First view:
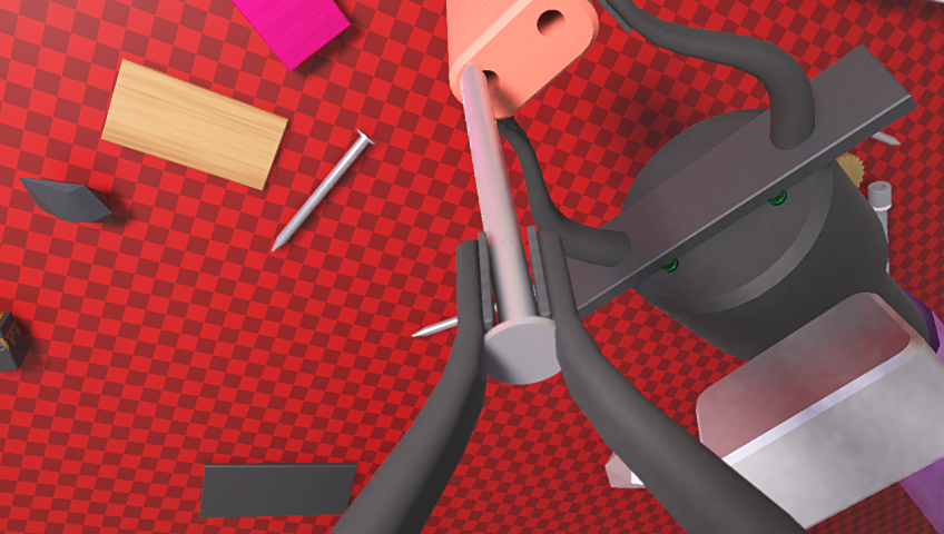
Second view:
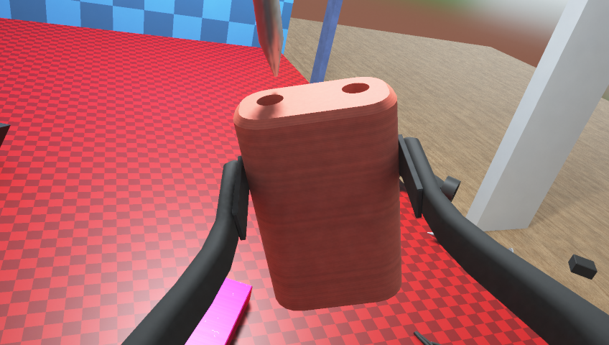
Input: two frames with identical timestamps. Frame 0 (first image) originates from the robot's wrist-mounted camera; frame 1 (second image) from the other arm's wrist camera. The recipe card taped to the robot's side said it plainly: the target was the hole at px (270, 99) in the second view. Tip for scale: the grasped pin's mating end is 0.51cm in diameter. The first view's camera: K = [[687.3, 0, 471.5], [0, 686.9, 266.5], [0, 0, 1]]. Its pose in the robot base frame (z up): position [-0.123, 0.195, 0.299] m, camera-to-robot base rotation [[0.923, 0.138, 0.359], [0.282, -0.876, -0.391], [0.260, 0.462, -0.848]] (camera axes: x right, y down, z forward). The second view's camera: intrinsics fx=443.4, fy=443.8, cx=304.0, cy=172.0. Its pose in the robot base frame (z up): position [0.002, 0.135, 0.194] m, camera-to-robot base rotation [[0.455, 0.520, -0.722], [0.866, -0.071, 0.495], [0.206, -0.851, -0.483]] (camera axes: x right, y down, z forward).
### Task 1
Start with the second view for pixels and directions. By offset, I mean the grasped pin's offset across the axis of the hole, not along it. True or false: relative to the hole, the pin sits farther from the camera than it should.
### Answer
True

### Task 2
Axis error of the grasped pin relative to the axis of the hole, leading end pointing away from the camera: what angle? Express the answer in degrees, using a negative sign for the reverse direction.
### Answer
1.7
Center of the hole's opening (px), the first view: [486, 82]
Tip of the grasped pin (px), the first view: [469, 63]
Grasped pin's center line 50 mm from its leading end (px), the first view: [500, 222]
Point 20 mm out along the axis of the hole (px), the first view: [492, 135]
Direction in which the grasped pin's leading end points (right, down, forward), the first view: [-0.09, -0.68, 0.73]
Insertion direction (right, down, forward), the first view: [-0.04, -0.69, 0.72]
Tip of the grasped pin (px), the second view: [275, 76]
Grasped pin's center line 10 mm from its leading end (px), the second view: [269, 28]
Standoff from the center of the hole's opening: 2.6 mm
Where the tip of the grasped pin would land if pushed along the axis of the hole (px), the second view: [277, 87]
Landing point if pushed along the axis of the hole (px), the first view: [469, 56]

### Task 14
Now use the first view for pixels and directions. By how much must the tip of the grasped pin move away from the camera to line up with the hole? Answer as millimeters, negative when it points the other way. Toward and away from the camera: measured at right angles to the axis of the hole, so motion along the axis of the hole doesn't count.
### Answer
6.0

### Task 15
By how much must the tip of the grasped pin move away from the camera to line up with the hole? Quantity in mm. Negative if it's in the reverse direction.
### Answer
6.0
